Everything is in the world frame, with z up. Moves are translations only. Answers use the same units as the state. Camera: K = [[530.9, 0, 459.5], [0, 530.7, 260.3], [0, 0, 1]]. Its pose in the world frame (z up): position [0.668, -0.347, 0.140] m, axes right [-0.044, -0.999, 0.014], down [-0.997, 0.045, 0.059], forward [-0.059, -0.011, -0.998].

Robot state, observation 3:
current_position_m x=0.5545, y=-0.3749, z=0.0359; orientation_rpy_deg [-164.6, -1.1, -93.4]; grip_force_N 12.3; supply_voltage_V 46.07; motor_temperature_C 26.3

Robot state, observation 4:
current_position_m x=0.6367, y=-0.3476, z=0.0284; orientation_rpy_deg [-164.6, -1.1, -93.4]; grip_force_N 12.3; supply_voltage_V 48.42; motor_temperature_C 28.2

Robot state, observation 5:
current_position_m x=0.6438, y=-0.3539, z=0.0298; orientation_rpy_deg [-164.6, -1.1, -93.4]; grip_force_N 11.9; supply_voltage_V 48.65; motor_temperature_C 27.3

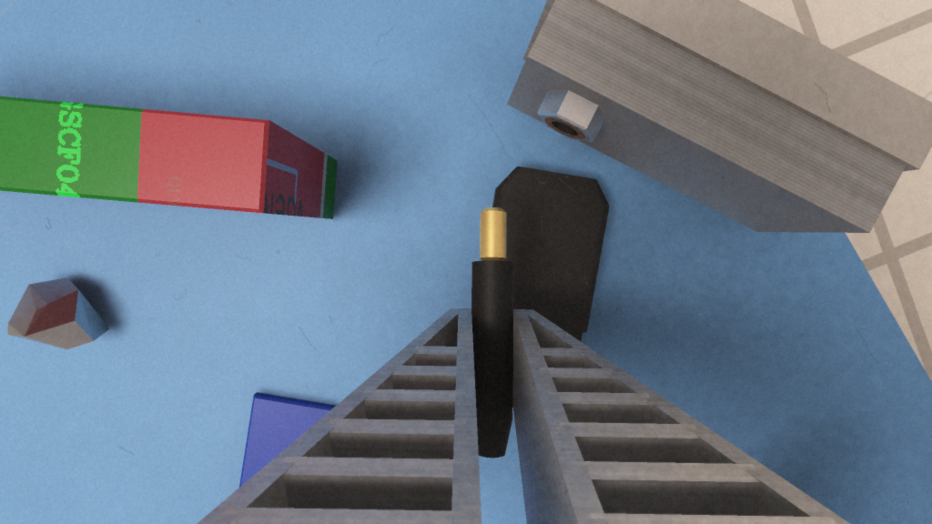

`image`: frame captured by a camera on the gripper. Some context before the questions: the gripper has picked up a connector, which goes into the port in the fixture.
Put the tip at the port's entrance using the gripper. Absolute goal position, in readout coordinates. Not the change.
x=0.6595, y=-0.3691, z=0.0302

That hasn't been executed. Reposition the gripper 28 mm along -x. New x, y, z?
x=0.6158, y=-0.3539, z=0.0298

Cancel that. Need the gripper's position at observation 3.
x=0.5545, y=-0.3749, z=0.0359
